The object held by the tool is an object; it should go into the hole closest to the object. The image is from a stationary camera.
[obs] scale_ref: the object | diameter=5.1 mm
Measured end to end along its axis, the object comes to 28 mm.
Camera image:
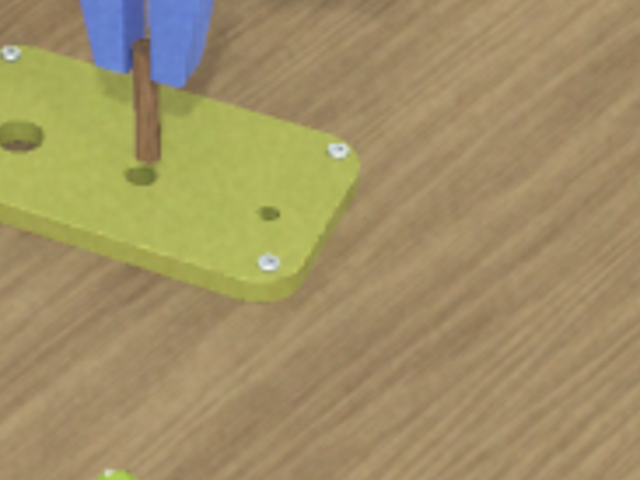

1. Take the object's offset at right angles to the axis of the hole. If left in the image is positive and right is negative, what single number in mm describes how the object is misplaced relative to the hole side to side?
-1 mm
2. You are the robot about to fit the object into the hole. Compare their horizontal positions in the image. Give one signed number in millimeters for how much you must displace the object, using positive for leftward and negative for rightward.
+1 mm
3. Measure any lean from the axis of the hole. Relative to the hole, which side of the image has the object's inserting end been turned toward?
Right
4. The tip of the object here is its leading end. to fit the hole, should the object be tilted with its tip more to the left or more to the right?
left
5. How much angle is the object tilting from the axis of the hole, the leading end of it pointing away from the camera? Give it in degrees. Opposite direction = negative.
1
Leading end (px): (148, 155)
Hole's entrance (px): (141, 173)
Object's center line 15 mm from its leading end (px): (146, 97)
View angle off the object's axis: 49 degrees
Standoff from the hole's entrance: 5 mm
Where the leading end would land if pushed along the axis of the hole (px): (147, 173)
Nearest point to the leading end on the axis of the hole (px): (141, 156)
